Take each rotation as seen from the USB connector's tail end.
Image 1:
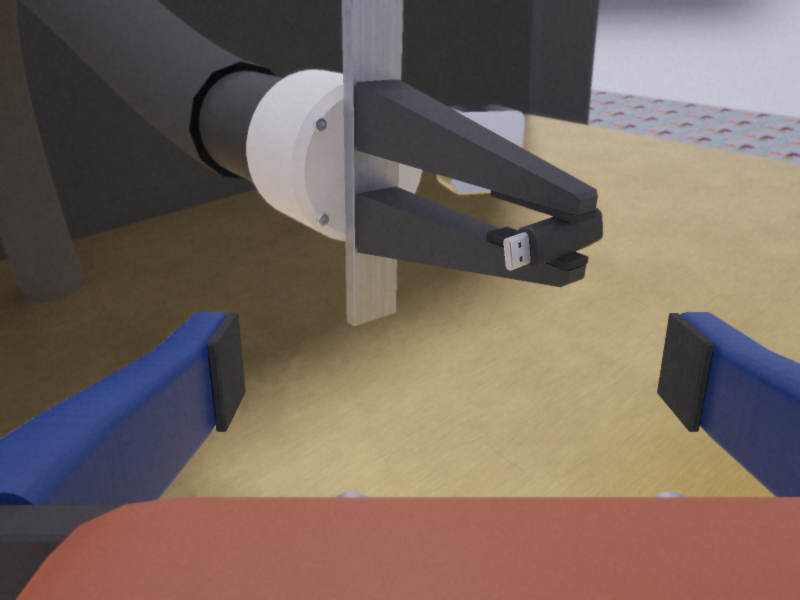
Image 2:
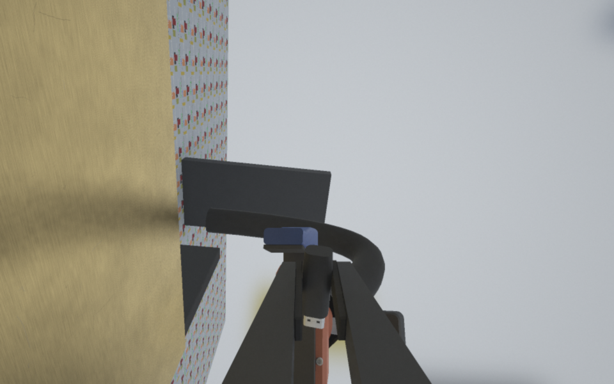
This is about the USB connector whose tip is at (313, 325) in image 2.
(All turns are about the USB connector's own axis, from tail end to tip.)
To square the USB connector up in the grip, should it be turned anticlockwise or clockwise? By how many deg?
Anticlockwise, 12 degrees
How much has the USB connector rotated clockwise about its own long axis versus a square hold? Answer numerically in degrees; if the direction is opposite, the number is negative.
+12
